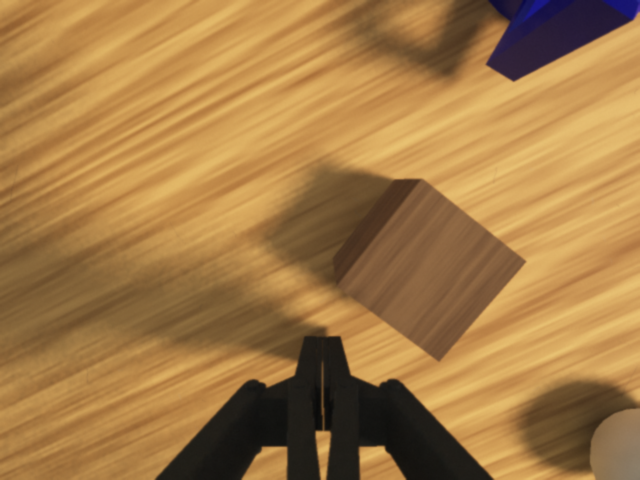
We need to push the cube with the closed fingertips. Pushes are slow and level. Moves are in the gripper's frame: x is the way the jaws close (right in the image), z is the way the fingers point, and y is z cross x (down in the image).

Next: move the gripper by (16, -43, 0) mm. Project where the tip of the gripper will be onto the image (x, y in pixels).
(359, 257)

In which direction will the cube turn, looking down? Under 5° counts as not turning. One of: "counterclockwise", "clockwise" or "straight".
clockwise
